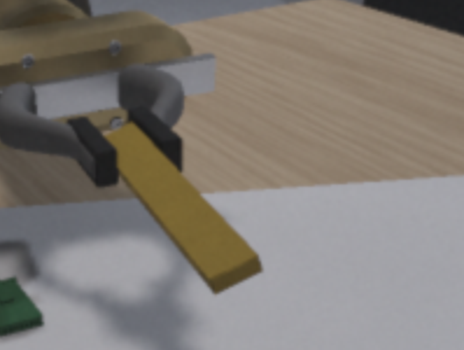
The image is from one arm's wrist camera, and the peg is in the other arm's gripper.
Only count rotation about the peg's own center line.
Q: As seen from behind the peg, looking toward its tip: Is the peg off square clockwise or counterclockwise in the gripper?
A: clockwise
